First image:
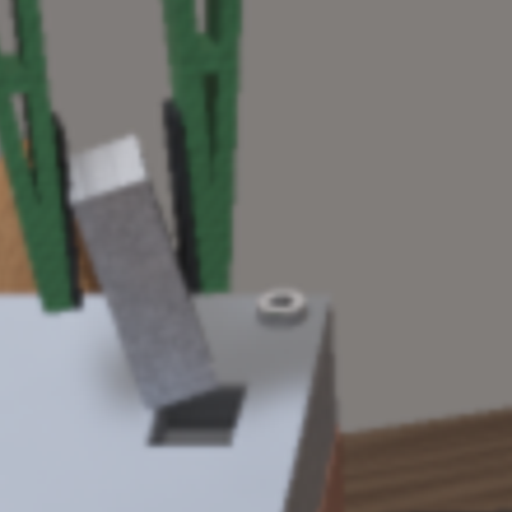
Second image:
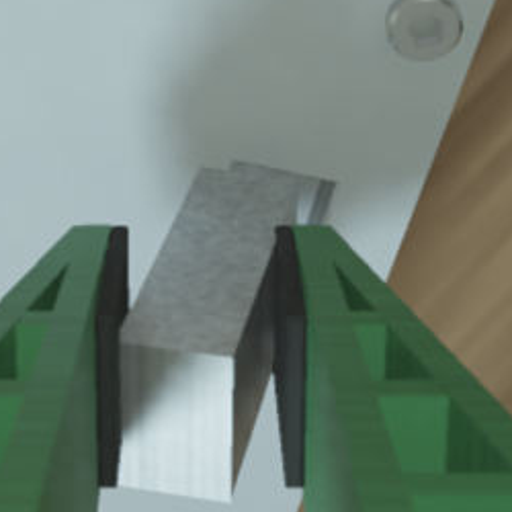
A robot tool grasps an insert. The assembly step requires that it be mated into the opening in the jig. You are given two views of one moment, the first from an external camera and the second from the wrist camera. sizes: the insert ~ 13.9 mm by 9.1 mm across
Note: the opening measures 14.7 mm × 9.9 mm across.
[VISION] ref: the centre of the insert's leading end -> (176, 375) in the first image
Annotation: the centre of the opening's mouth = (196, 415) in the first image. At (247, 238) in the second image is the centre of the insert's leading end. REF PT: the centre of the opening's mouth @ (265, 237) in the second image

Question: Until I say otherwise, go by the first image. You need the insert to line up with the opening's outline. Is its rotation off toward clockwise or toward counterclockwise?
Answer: It's off toward counterclockwise.
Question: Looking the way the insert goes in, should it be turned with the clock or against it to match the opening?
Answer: With it
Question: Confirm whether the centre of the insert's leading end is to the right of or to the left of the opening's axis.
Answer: Left
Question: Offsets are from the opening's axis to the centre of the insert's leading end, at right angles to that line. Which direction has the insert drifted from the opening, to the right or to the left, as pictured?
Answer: It has drifted to the left.
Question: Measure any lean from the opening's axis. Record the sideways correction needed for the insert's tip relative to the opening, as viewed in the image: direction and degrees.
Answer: Left, 14°
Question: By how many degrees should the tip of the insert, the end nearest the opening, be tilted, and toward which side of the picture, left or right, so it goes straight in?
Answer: 14° to the left
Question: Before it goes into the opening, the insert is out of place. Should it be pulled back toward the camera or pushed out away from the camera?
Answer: Pulled back
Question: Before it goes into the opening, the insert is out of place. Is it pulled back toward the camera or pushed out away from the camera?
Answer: Pushed out
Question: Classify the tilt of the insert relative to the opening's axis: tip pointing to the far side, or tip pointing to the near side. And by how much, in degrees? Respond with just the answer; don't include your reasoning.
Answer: 2° to the near side
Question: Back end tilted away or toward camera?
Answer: away
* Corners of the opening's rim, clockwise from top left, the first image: (163, 385), (245, 386), (230, 445), (146, 445)
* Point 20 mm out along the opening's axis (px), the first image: (186, 266)
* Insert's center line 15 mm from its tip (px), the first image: (138, 267)
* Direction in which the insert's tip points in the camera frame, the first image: [0.26, 0.88, 0.40]
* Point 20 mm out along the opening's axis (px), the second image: (275, 371)
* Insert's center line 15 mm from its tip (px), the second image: (211, 328)
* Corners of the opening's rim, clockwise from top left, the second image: (234, 163), (337, 184), (293, 306), (196, 287)
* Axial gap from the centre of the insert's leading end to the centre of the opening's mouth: 0.0042 m
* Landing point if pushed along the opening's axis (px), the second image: (245, 213)
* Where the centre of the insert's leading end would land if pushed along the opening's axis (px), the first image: (178, 406)
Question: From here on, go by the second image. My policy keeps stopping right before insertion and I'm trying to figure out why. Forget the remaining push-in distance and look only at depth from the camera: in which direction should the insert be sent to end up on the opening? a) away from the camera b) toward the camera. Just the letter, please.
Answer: a
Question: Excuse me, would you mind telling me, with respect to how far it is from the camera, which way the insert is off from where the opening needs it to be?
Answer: Too near the camera
